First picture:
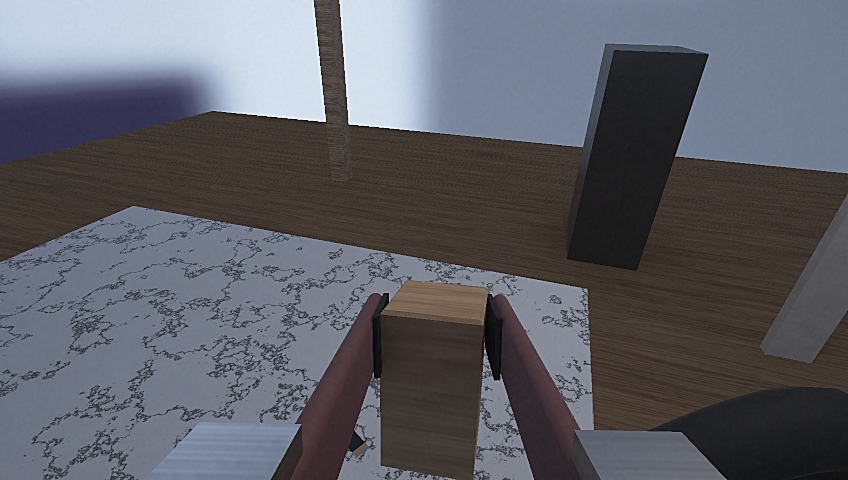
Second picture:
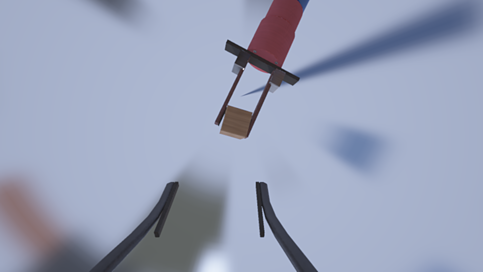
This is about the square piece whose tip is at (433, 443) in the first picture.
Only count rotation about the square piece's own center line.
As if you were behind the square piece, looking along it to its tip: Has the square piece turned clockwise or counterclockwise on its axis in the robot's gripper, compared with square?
clockwise
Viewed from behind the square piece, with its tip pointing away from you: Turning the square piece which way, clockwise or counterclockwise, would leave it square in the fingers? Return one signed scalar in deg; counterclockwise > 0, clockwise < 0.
10
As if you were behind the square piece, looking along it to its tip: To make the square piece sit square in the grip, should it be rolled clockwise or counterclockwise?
counterclockwise
